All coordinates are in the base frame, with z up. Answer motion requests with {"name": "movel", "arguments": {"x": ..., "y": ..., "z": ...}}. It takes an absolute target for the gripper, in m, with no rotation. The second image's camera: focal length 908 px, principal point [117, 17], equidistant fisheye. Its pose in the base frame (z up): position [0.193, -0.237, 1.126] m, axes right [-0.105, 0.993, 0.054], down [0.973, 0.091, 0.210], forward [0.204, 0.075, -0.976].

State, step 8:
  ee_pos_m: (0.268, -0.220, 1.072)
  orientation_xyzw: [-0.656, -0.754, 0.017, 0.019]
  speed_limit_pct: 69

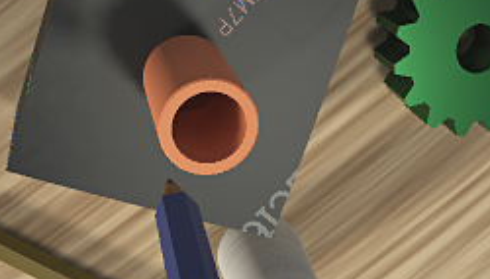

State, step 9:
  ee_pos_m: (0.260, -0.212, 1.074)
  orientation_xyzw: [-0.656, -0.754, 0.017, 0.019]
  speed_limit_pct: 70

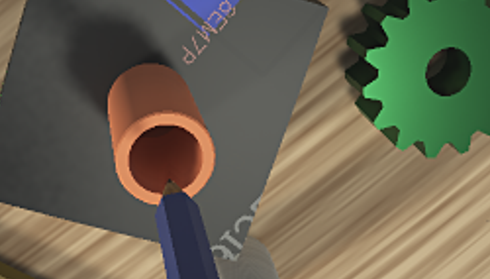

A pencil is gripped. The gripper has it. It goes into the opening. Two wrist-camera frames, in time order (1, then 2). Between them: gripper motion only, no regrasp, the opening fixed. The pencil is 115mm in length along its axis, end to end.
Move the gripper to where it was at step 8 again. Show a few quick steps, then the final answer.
Now at (0.260, -0.212, 1.074)
Move by (0.008, -0.008, -0.002)
x: 0.260 + 0.008 = 0.268
y: -0.212 - 0.008 = -0.220
z: 1.074 - 0.002 = 1.072
=> {"name": "movel", "arguments": {"x": 0.268, "y": -0.220, "z": 1.072}}

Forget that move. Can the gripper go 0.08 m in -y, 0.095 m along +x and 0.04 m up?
{"name": "movel", "arguments": {"x": 0.355, "y": -0.292, "z": 1.114}}

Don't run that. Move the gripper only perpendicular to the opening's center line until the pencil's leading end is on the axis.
{"name": "movel", "arguments": {"x": 0.261, "y": -0.211, "z": 1.074}}
